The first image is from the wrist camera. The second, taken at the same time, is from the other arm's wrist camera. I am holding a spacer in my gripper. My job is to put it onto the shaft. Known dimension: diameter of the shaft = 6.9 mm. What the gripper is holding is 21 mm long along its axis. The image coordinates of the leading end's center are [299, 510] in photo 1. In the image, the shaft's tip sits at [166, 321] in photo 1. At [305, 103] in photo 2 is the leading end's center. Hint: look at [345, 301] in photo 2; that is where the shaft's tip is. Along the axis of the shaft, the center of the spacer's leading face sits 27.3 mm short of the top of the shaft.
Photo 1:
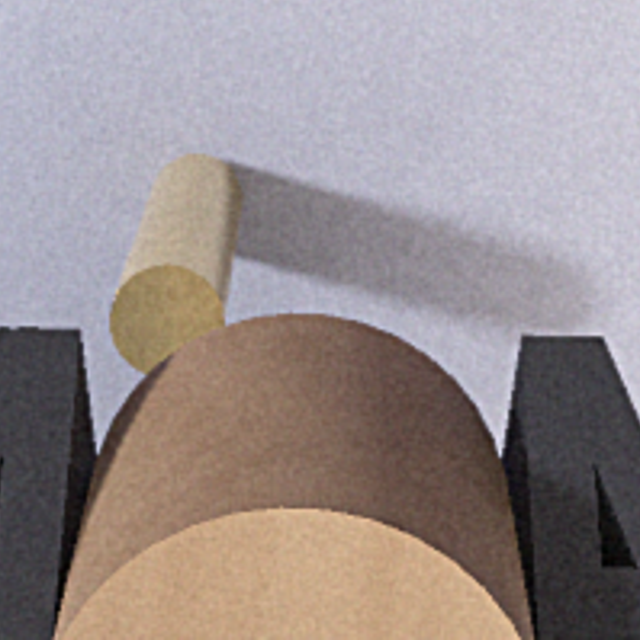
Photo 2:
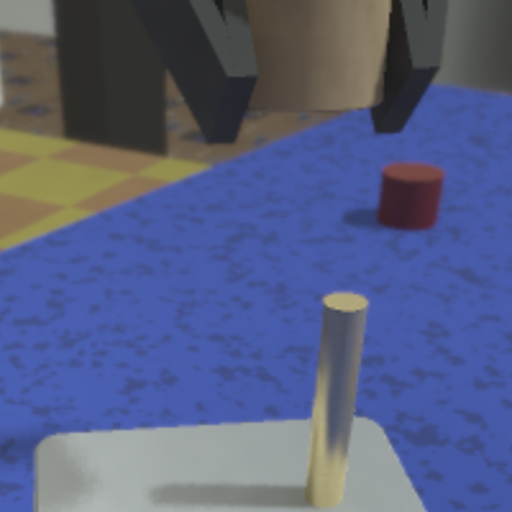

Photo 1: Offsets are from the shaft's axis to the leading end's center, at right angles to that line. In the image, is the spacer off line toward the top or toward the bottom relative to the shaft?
Toward the bottom
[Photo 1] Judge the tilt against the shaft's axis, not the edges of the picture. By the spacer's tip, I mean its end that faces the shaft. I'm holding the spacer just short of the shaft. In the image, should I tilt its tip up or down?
Down
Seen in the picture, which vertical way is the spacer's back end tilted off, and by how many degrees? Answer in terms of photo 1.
Down, 6.3°
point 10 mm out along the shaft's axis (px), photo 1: [155, 367]
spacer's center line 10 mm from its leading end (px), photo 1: [295, 611]
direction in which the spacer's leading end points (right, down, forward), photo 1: [0.00, -0.13, 0.99]
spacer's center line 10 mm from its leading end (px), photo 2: [309, 14]
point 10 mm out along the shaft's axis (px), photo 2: [353, 235]
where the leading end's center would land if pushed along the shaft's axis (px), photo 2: [291, 301]
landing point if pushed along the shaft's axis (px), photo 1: [301, 357]
